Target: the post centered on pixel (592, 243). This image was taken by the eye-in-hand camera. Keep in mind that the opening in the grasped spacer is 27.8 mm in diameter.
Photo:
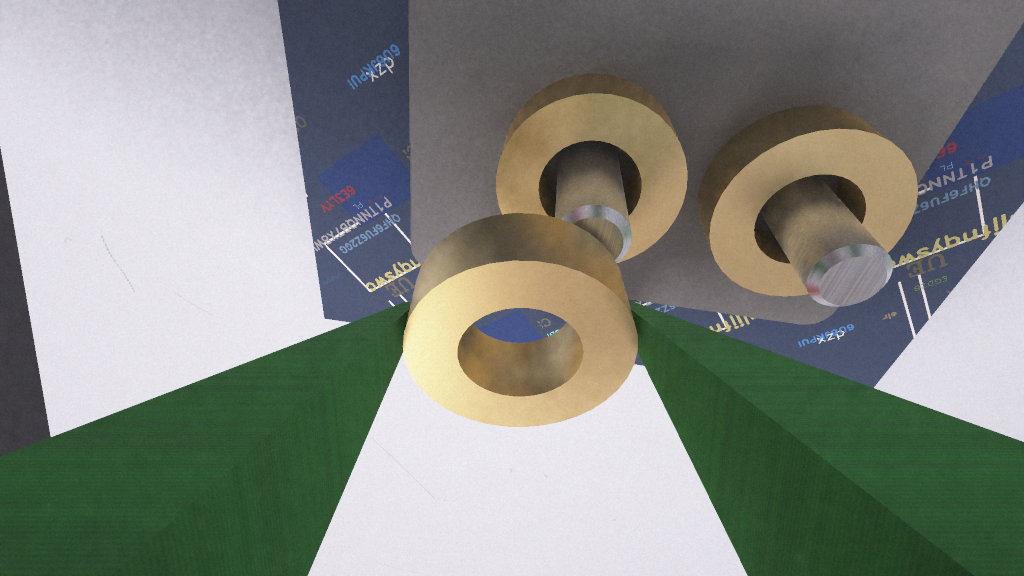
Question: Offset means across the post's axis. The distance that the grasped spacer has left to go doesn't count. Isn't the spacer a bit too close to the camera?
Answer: No

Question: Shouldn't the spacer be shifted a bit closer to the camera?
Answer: Yes

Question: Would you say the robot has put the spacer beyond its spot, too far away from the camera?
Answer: Yes

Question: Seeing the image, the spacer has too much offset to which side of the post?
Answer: The left

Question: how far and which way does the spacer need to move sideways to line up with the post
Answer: 16.8 mm right

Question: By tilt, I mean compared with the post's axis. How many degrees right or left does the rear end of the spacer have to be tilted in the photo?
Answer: 5.3° left.
